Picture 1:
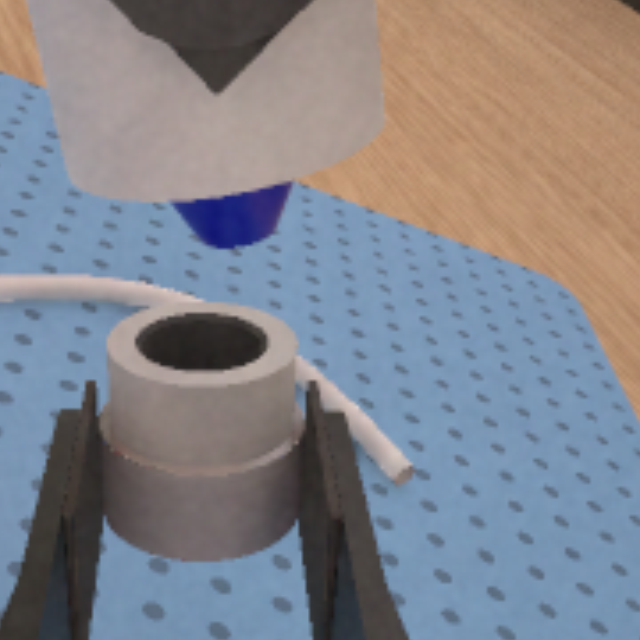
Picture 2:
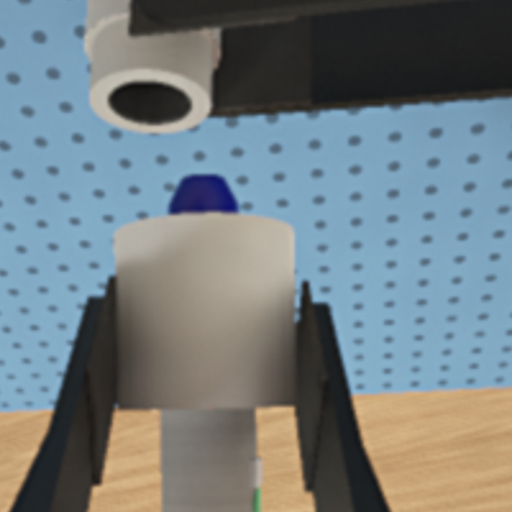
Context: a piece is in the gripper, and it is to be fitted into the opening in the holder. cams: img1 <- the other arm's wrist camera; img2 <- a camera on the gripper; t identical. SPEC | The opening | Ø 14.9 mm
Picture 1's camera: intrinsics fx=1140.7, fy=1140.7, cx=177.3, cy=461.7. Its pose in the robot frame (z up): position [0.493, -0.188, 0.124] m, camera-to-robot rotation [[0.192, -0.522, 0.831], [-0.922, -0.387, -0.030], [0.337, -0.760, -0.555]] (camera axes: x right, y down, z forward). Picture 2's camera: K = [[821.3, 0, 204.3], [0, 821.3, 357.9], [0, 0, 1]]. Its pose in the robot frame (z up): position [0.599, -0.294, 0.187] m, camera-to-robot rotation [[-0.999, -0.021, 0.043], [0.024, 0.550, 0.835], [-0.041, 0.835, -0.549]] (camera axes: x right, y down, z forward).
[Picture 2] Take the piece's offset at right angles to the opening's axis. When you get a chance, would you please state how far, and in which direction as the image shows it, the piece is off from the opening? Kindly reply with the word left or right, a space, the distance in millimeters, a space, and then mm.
right 10.4 mm
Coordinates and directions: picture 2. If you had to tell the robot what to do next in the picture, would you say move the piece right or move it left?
I'd say move it left.
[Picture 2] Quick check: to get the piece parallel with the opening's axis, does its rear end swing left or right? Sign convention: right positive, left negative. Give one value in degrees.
-3.4
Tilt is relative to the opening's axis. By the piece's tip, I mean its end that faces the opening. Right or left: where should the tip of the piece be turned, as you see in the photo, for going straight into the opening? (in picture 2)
right
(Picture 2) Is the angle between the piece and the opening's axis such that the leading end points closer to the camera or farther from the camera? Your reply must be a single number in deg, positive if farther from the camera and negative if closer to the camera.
-9.2
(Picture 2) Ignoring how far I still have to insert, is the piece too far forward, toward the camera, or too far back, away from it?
It's too far forward.
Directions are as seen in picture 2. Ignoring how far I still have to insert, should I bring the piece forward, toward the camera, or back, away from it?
I should bring it back.
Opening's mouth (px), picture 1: (202,340)
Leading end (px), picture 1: (238,232)
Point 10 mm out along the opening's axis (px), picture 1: (202,264)
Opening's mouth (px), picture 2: (150,103)
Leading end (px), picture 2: (202,179)
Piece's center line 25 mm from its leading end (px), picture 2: (205,317)
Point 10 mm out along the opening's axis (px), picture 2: (147,151)
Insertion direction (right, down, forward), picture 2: [0.03, -0.97, 0.22]
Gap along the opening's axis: 18.4 mm
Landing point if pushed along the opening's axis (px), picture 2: (205,88)
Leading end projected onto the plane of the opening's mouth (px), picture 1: (234,386)
